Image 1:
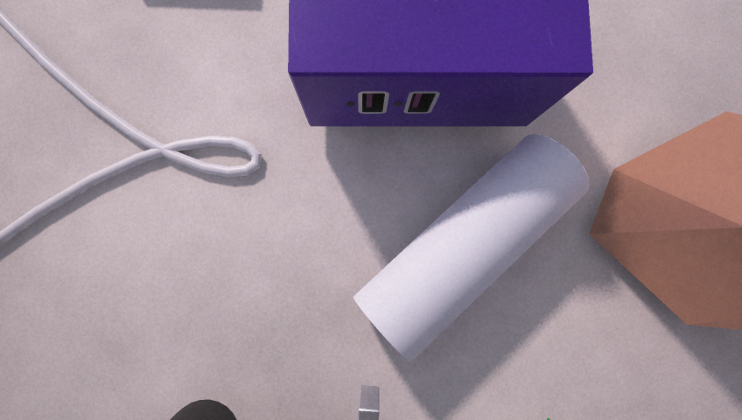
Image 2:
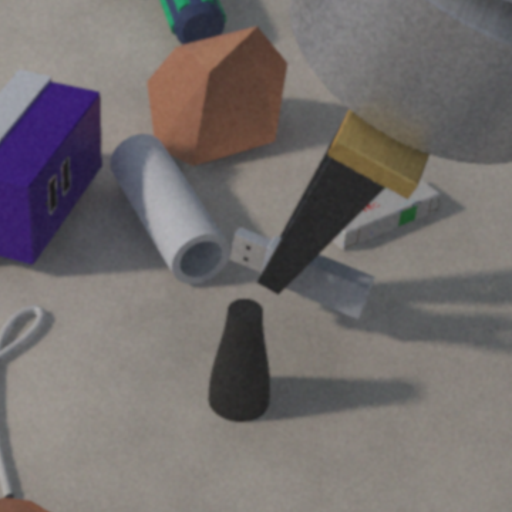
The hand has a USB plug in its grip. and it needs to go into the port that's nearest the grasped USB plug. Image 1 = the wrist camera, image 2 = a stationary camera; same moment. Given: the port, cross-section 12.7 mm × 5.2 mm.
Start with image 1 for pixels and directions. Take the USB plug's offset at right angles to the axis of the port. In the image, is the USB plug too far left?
Yes
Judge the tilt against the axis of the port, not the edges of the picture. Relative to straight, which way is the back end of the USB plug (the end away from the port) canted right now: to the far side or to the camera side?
Far side
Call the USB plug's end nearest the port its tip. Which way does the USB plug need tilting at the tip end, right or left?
Left
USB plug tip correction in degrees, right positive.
-5
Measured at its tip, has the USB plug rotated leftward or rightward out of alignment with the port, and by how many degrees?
Rightward, 5°
